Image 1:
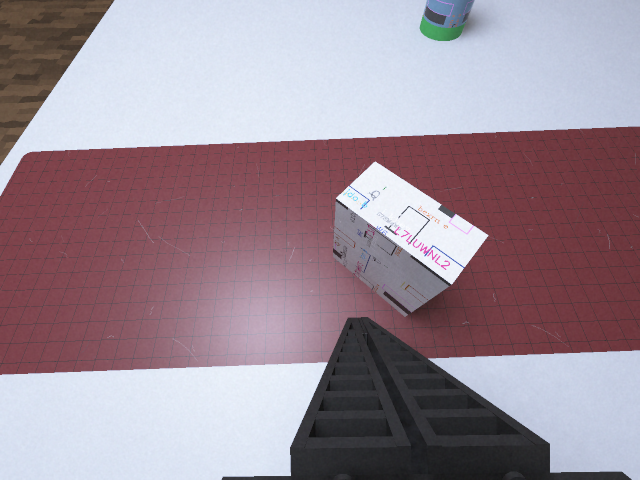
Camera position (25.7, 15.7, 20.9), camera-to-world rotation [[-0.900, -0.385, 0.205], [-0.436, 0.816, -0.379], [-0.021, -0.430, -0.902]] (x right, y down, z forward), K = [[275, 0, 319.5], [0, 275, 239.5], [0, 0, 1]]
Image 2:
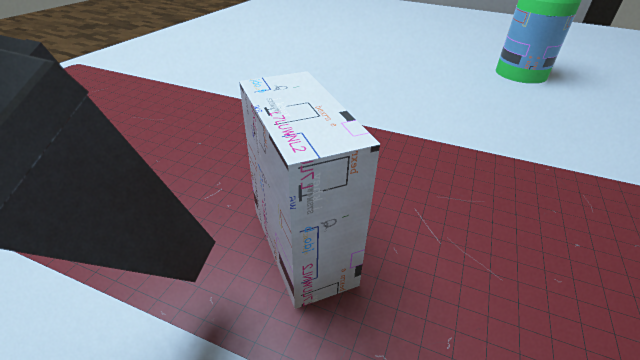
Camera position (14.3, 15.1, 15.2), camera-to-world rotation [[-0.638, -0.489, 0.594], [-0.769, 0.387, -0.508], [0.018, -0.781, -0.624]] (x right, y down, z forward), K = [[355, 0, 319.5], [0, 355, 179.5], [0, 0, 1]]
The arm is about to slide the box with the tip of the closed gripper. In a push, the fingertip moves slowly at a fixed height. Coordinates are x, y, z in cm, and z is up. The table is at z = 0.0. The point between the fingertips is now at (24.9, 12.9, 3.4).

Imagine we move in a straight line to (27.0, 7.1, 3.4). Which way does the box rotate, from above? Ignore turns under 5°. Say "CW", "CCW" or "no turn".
CW

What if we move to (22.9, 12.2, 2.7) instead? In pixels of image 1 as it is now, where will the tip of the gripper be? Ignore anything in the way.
(390, 337)
